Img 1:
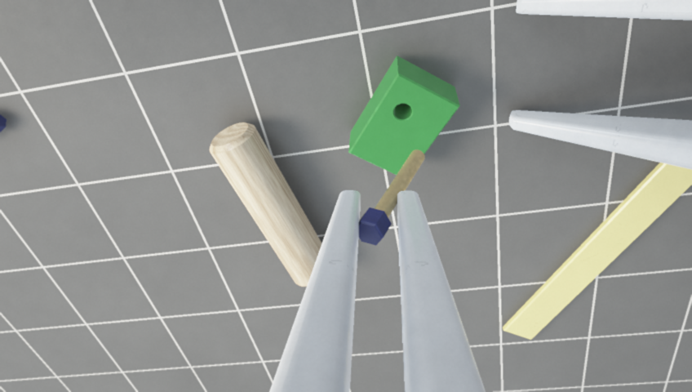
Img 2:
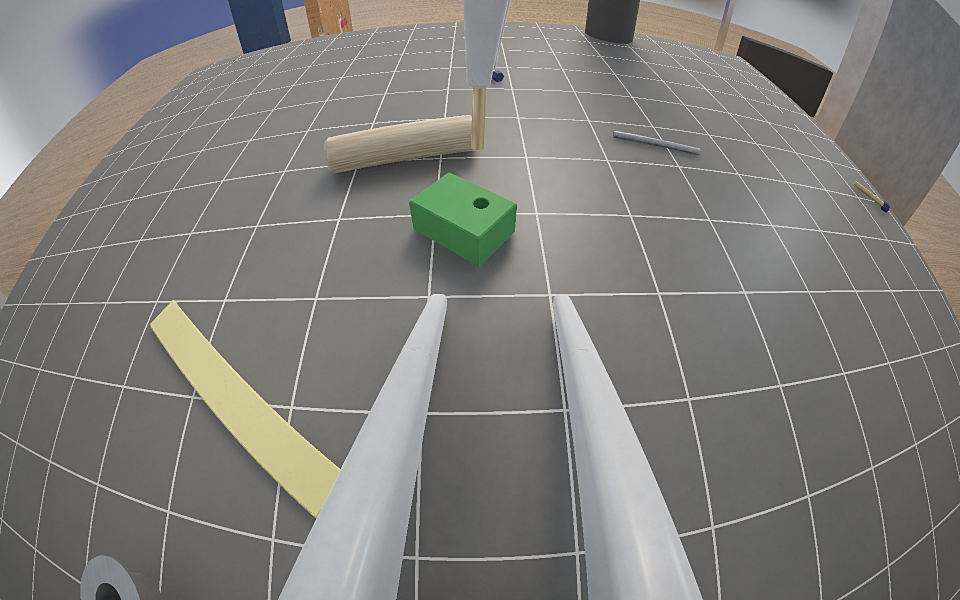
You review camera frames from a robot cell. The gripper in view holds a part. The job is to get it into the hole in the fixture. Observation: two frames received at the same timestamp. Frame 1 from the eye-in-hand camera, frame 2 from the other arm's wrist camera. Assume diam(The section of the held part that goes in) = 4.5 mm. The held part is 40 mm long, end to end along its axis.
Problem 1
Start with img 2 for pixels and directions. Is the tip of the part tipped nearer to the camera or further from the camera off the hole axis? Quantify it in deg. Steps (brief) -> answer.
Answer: Tip at (477, 148)
10 mm back along its center line: (478, 120)
If it were straight, that would be at (477, 123)
The difference has a component of 5.2 px further from the camera
At about 1.39 px/mm, that's 5.2 / 1.39 = 3.7 mm
Its rear end leans asin(3.7 / 10) = 22° that way, so its tip points nearer to the camera
Final answer: nearer, 22°
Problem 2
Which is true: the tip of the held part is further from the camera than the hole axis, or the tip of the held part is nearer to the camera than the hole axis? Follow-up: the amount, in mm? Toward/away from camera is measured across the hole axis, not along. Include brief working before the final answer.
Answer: Img 2: tip at (477, 148), hole at (480, 203)
Img 1: tip at (417, 156), hole at (403, 111)
Let g be the gap along the axis, d the offset away from img 2's camera, and s the offset to the right in img 2
s ≈ -1.2 mm
In img 2 it looks 19.2 mm out along the axis: 0.76 g + 0.65 d = 19.2
In img 1 it looks 3.6 mm across the axis (right is positive): -1.0 d - 0.05 s = 3.6
Solving: g = 28.3 mm, d = -3.5 mm
Final answer: nearer, 3.5 mm
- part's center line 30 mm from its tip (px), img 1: (381, 212)
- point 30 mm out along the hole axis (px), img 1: (406, 157)
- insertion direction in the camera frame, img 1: [0.06, -0.60, 0.80]
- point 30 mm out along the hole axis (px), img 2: (480, 139)
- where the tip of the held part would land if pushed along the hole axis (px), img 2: (478, 208)
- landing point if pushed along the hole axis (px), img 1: (413, 113)
